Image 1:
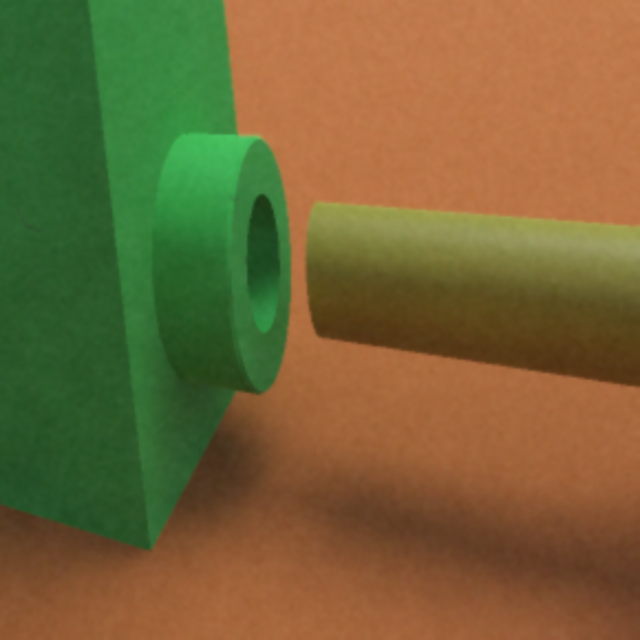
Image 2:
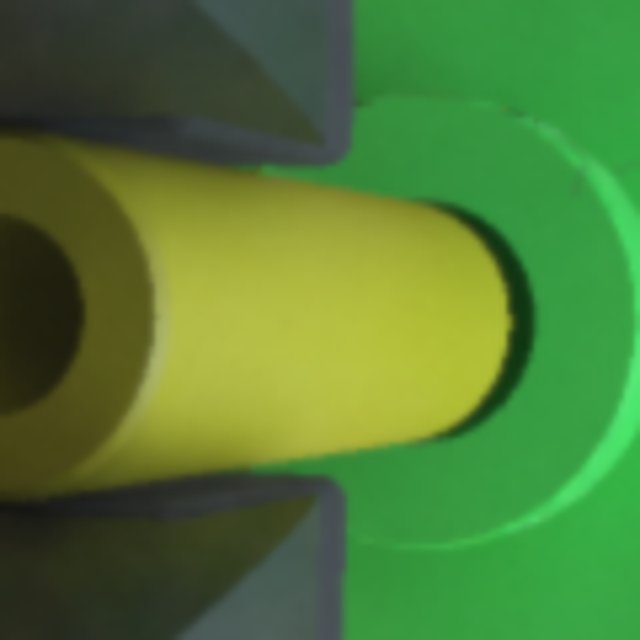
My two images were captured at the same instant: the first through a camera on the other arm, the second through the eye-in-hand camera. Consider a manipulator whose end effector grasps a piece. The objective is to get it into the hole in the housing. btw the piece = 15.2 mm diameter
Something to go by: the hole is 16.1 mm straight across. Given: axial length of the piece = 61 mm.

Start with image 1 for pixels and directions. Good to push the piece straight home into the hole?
Yes. It's lined up and straight, so guide it straight in.
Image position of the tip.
(319, 269)
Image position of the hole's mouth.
(264, 262)
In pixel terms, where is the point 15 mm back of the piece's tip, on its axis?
(481, 287)
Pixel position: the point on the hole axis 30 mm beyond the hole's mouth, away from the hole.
(596, 300)
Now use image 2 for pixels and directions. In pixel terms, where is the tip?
(390, 321)
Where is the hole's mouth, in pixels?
(414, 321)
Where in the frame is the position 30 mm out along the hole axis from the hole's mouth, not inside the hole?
(273, 318)
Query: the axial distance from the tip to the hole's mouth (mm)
6
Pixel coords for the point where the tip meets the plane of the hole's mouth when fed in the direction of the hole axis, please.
(413, 321)
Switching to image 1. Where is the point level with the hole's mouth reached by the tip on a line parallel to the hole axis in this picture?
(264, 262)
